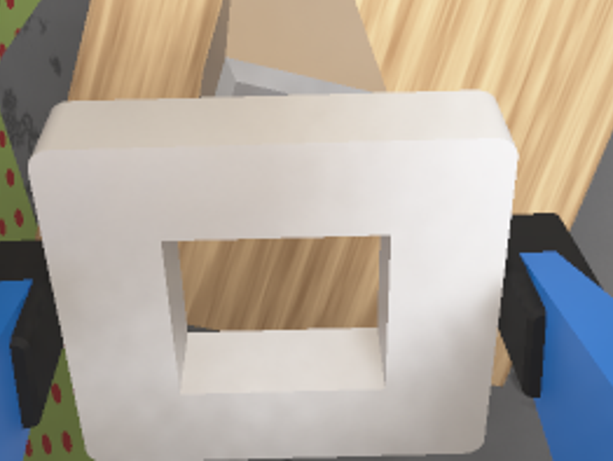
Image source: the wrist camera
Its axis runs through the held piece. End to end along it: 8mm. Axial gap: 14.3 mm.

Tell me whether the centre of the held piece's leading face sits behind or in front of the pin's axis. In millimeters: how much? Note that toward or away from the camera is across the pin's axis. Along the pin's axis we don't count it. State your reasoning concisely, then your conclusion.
Leading end at (279, 260), pin at (285, 158)
Gap along the axis ≈ 14.3 mm
Pushed straight on, it lands at (276, 186)
Its miss has a component of 27.2 px away from the viewer
Scale that way ≈ 6.57 px/mm
Offset = 27.2 / 6.57 = 4.1 mm
Answer: 4.1 mm behind
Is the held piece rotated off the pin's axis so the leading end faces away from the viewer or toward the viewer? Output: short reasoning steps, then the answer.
Leading end at (279, 260)
10 mm back along its center line: (279, 338)
If it were straight, that would be at (282, 327)
The difference has a component of 11.8 px away from the viewer
At about 7.95 px/mm, that's 11.8 / 7.95 = 1.5 mm
Its rear end leans asin(1.5 / 10) = 9° that way, so its leading end points toward the viewer
Answer: Toward
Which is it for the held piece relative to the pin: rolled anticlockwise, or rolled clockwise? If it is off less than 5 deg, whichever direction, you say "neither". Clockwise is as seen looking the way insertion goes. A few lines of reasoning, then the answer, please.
Across its leading end, its midline runs from (77, 265) to (481, 254)
Matched to the pin, that would run from (78, 219) to (468, 298)
So it's rolled about 18° anticlockwise
Answer: Anticlockwise
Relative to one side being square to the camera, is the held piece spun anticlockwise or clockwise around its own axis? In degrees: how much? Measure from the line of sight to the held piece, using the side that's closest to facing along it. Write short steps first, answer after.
Across its leading end, its midline runs from (77, 265) to (481, 254)
Square to the camera, that would run from (76, 260) to (481, 259)
So it's rolled about 2° anticlockwise
Answer: 2 deg anticlockwise
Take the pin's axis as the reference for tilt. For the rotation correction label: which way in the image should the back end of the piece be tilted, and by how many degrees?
Right, 2°
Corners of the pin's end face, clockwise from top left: (236, 81), (372, 113), (332, 230), (200, 202)
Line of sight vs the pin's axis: 33 deg
